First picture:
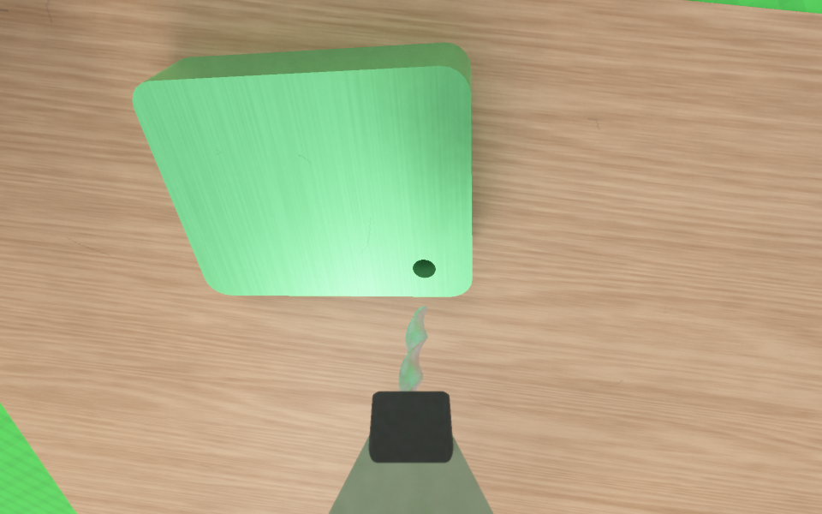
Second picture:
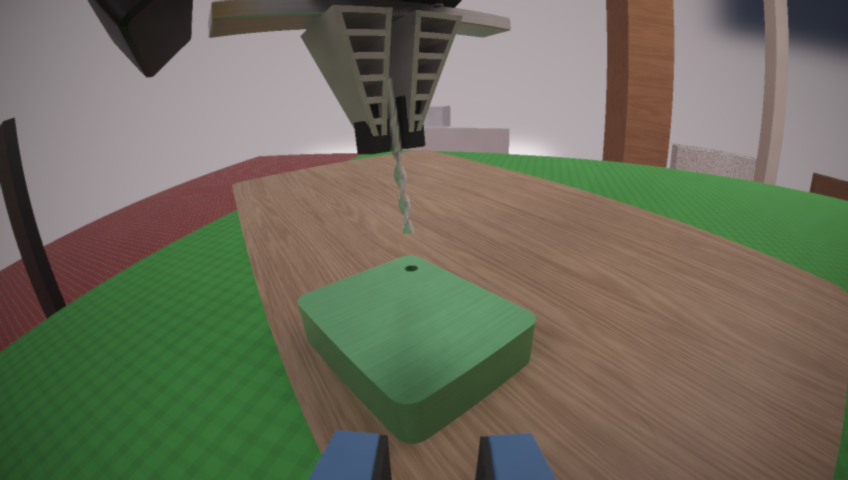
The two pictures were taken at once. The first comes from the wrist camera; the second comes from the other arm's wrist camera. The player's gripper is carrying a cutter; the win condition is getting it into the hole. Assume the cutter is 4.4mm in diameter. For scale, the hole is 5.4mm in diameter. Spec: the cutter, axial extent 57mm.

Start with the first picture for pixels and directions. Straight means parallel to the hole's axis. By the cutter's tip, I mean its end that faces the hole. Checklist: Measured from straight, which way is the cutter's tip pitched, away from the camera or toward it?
The tip is pitched 6° away from the camera.
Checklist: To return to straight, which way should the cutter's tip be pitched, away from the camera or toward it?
The tip should be pitched 6° toward the camera.
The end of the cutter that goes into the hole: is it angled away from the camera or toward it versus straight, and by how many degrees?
Away from the camera, 6°
